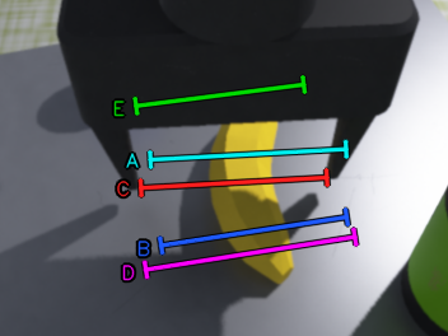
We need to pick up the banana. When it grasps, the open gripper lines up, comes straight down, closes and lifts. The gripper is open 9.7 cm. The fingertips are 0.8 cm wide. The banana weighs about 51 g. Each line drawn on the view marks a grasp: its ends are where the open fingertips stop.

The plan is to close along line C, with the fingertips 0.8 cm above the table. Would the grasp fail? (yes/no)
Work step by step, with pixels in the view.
Open fingertips: (141, 188) and (326, 177)
Way in: clear.
The fingers overlap it by 2.0 cm from their tips.
Width at the pads: 3.1 cm
Once gripped, the pads press on it head-on.
Weight: about 51 g
Center of mass: (248, 175), 0.4 cm horizontally from the middle of where it's gripped
The pads can hold that.
Answer: no
